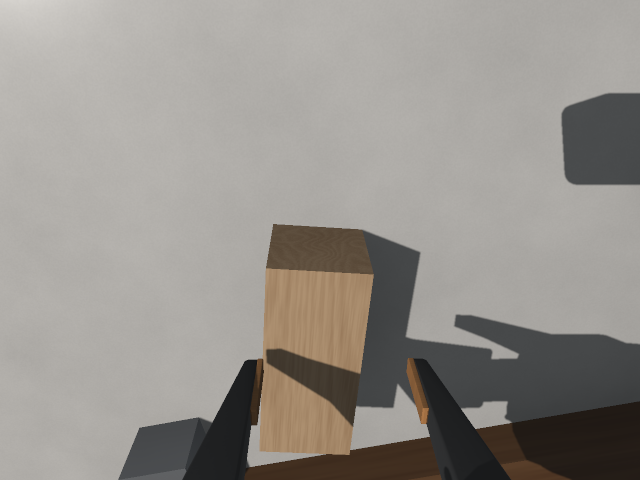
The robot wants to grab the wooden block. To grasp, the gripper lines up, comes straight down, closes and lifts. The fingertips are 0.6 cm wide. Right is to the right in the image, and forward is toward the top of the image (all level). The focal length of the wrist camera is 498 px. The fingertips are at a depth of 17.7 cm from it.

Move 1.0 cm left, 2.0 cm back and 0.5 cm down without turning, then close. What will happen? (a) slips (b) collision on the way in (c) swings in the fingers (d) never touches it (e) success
d
